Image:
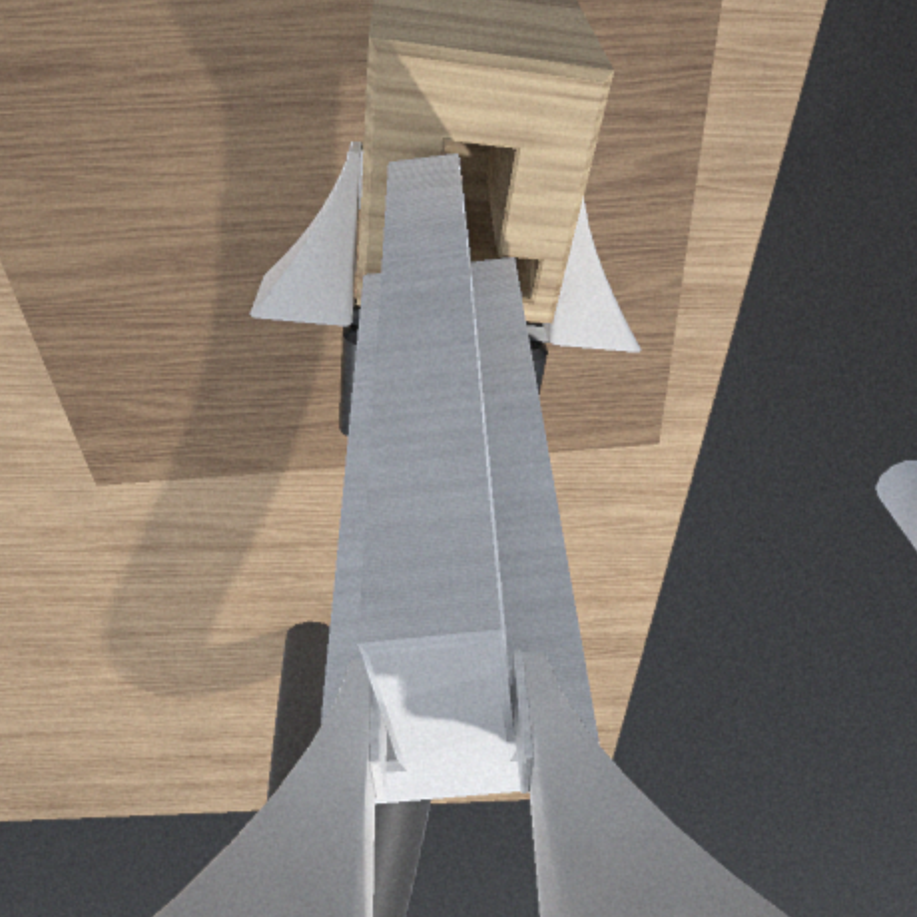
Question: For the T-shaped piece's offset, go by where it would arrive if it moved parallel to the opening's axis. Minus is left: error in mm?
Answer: -10 mm
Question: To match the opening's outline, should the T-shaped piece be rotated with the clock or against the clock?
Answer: with
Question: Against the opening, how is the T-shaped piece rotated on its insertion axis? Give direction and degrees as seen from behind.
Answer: Anticlockwise 13.8°
